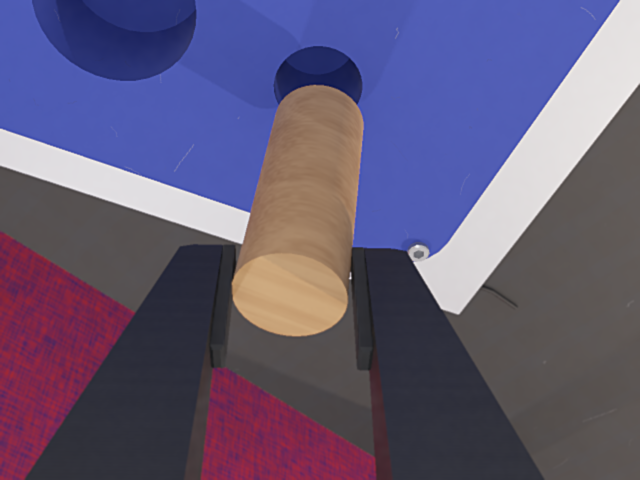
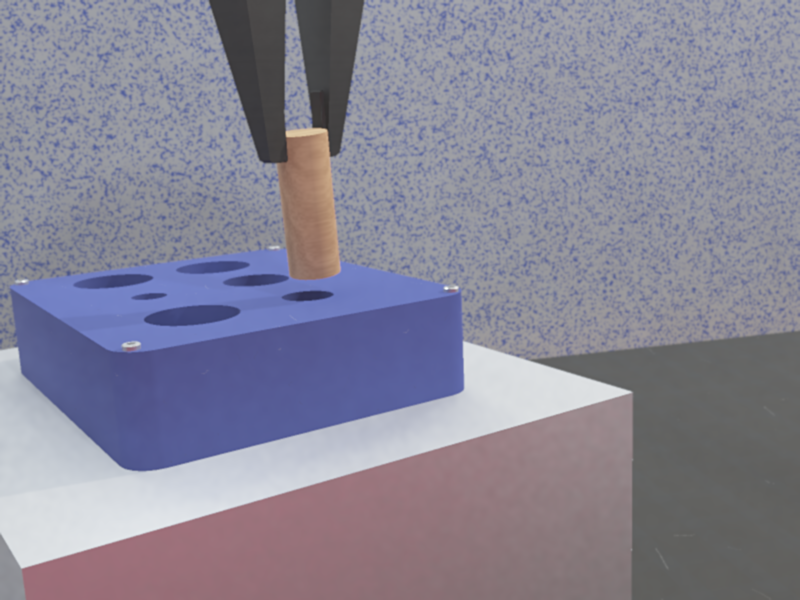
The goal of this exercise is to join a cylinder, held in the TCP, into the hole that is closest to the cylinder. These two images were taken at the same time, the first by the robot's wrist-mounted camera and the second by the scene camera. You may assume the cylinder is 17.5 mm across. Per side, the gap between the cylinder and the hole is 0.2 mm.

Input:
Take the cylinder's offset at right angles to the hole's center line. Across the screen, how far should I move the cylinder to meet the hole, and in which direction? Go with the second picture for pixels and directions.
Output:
2.9 mm to the left

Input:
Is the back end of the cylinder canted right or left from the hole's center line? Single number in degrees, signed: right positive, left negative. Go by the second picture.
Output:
-2

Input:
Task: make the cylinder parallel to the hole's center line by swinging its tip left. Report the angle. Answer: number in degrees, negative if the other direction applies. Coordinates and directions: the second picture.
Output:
2

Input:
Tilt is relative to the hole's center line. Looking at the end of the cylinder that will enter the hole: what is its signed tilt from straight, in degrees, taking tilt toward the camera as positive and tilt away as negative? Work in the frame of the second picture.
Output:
-6°

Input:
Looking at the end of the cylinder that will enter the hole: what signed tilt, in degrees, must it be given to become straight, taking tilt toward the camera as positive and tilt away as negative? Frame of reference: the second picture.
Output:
6°

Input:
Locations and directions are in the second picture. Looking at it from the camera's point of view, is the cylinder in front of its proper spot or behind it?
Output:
front

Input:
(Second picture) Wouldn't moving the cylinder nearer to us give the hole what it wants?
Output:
No
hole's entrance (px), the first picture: (318, 87)
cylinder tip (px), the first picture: (318, 124)
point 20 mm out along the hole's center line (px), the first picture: (319, 140)
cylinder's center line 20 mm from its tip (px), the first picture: (308, 185)
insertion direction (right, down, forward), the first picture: [-0.01, -0.63, 0.78]
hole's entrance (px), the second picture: (307, 295)
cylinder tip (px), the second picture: (314, 272)
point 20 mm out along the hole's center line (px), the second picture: (304, 238)
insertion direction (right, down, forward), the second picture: [0.05, 0.98, 0.20]
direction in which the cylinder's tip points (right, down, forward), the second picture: [0.07, 0.95, 0.31]
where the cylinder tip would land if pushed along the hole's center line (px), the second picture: (316, 296)
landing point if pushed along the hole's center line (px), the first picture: (318, 103)

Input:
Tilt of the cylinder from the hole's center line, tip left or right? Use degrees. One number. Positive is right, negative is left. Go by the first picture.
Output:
6

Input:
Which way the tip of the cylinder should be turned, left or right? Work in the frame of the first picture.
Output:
It should be turned to the left.
